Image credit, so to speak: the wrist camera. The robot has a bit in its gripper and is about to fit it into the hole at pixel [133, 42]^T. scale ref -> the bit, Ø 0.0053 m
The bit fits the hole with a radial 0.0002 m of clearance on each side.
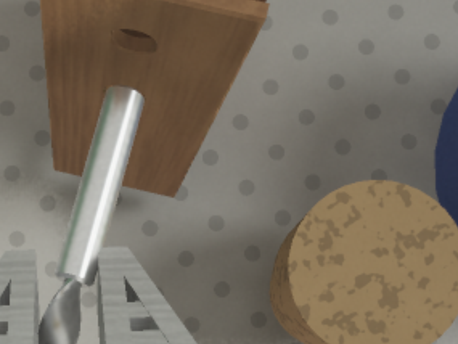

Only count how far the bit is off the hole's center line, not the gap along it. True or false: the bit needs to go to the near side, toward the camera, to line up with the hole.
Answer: True
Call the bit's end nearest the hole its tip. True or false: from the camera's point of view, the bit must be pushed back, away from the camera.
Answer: False
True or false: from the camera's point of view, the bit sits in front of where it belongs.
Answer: False
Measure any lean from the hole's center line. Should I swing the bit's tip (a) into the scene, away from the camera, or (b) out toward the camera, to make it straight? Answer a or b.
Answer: b
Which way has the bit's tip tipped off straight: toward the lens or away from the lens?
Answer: Away from the lens, by 1.9°.
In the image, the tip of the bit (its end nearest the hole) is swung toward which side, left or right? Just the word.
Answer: right
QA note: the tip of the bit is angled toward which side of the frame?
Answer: Right
